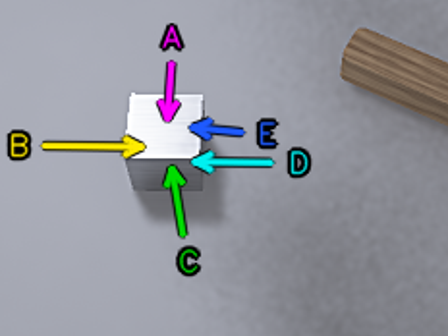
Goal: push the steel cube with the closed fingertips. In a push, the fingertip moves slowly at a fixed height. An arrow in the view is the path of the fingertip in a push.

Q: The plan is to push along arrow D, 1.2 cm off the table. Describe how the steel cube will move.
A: It slides, and turns clockwise by about 10° (seen from above).
